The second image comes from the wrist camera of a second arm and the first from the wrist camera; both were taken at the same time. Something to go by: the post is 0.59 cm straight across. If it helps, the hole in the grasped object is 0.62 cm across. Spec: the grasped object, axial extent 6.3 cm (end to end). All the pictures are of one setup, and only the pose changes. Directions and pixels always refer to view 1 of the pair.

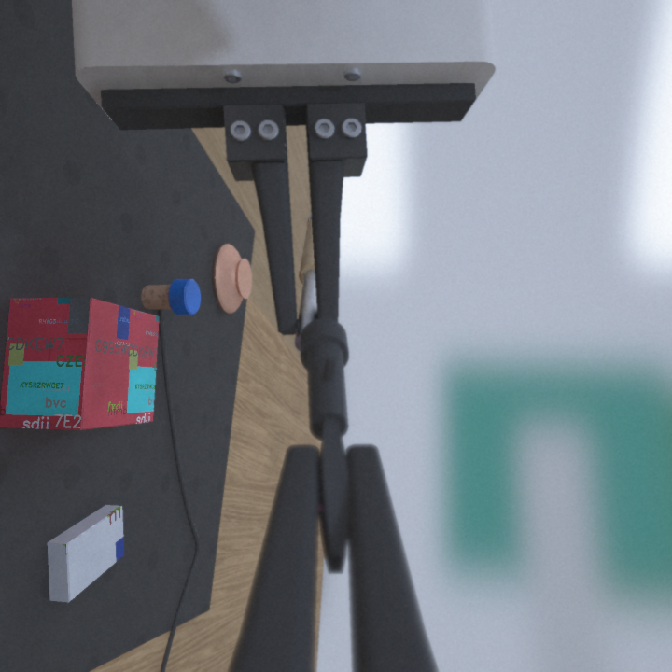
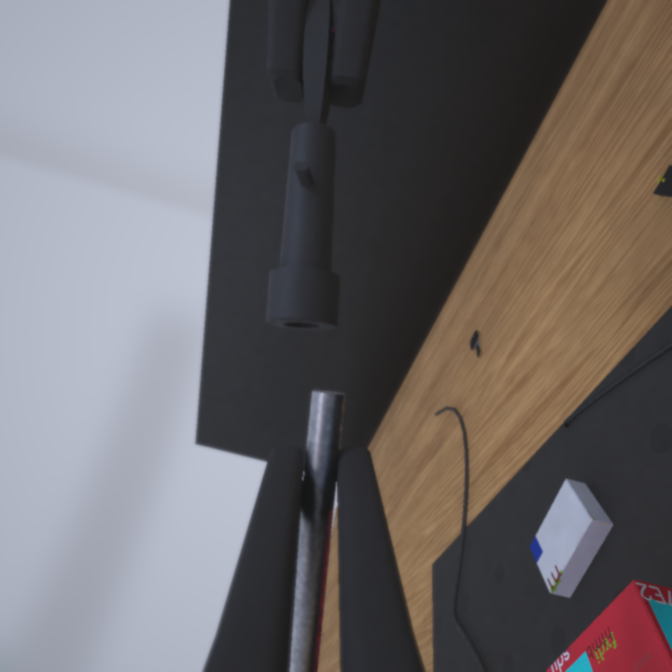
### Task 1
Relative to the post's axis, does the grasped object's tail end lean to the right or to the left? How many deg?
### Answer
3.0° right
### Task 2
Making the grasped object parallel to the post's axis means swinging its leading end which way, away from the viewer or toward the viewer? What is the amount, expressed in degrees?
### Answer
4.8° away
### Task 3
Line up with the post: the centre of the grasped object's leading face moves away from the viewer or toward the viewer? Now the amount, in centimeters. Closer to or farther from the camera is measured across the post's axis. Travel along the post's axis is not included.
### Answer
0.78 cm away
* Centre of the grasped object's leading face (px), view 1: (323, 337)
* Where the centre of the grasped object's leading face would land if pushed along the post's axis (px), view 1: (324, 319)
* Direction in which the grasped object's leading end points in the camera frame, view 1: [-0.07, -0.52, 0.85]

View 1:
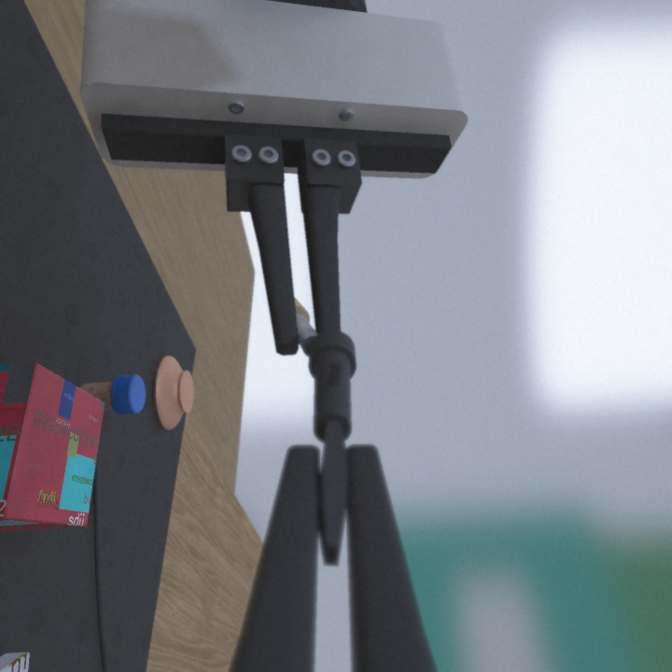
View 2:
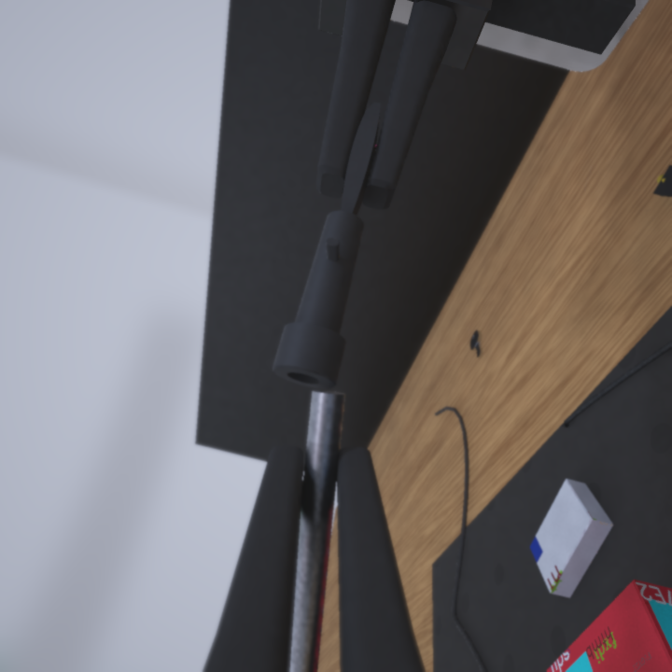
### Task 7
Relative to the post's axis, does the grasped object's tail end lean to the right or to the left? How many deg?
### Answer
8.2° left
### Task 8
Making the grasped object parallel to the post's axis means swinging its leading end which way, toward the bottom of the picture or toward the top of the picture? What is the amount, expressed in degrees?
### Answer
17.2° down
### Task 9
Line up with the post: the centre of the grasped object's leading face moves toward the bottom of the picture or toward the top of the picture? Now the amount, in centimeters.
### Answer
0.05 cm up
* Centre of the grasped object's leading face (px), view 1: (332, 349)
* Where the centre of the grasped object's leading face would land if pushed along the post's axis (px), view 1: (331, 348)
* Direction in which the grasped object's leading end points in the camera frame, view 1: [-0.03, -0.44, 0.90]

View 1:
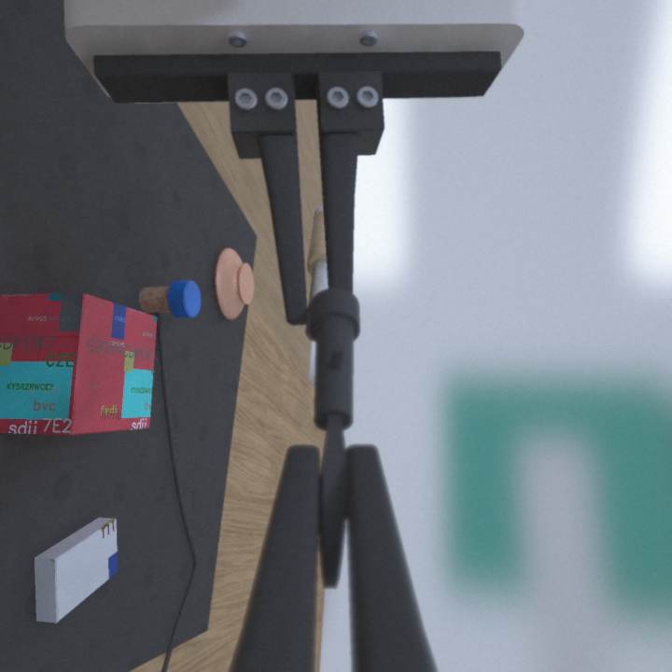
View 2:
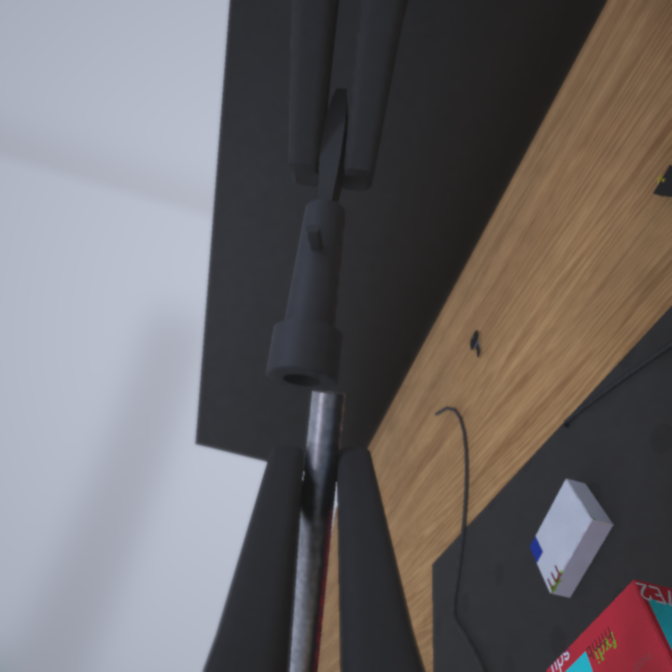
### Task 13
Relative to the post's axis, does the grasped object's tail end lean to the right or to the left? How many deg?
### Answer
0.2° left
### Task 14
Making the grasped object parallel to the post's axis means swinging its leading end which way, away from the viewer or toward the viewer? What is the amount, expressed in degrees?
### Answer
20.7° away
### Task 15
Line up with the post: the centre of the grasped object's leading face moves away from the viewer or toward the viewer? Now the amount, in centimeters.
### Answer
0.79 cm away
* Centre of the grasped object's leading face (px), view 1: (335, 305)
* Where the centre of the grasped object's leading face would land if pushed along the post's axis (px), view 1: (335, 302)
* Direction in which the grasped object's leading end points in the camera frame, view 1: [-0.01, -0.71, 0.70]

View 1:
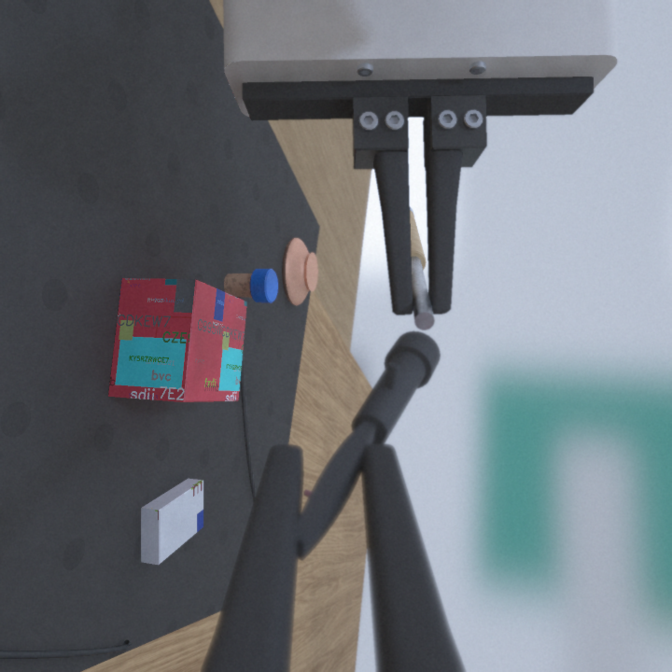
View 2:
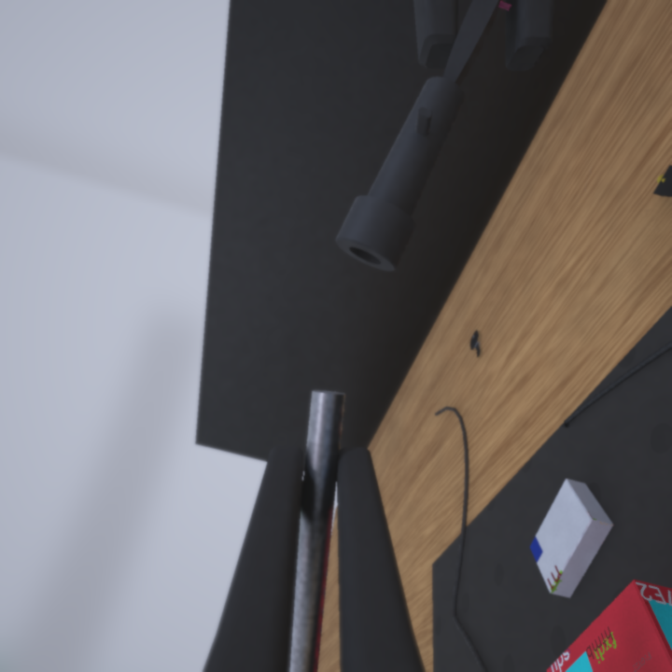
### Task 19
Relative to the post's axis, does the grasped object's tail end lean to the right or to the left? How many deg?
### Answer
20.1° left
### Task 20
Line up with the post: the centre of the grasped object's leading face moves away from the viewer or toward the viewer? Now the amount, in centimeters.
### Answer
0.36 cm away
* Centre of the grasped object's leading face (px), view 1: (417, 351)
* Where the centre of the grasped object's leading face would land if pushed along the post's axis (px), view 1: (411, 312)
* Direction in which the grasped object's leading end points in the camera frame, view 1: [0.40, -0.44, 0.81]

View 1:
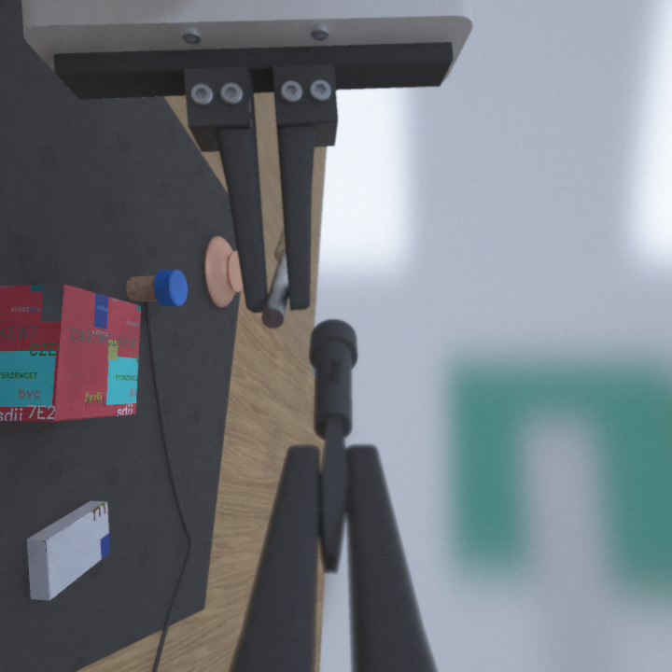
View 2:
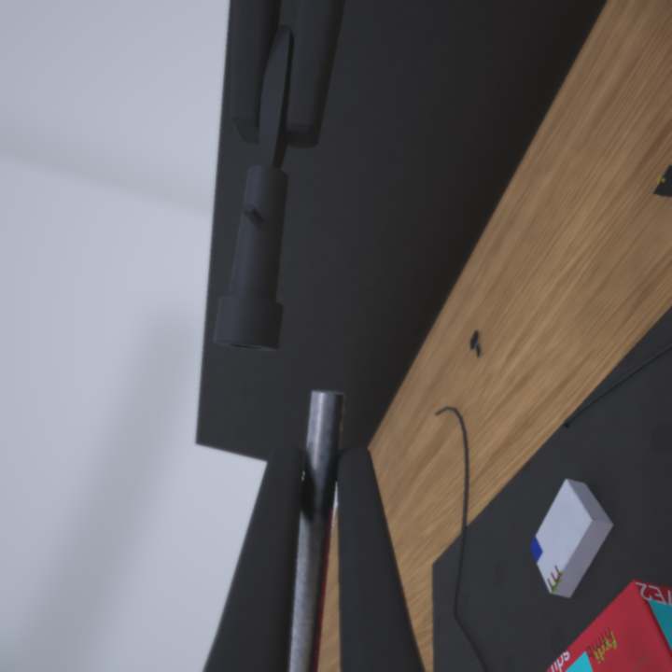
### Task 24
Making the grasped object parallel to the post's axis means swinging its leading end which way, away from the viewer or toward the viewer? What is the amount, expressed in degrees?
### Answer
4.7° away
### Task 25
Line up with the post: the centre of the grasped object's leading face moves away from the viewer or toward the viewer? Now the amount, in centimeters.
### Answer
0.04 cm toward
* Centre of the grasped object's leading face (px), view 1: (333, 338)
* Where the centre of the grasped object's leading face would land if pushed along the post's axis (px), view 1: (333, 327)
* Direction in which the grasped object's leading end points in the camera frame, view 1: [-0.02, -0.52, 0.86]
